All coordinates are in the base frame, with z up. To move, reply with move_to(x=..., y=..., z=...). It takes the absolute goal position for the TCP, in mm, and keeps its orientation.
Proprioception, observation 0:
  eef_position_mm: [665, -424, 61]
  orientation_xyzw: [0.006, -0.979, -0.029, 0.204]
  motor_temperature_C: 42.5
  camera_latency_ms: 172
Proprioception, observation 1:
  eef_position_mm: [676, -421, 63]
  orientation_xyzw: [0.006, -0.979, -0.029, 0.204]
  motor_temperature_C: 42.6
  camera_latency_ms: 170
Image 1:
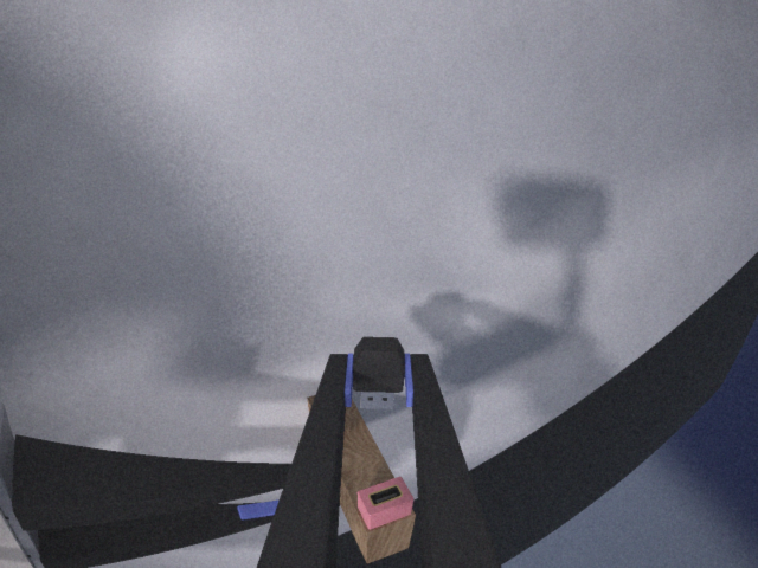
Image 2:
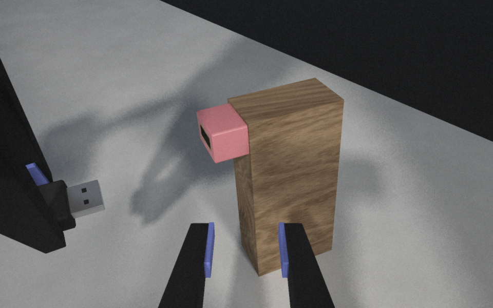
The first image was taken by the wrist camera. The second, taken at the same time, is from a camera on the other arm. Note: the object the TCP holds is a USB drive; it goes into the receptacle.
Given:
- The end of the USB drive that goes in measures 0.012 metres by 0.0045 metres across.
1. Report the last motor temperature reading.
42.6 C
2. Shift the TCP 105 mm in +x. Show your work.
Now at [676, -421, 63]
Move by [105, 0, 0]
x: 676 + 105 = 781
y: -421 + 0 = -421
z: 63 + 0 = 63
=> move_to(x=781, y=-421, z=63)
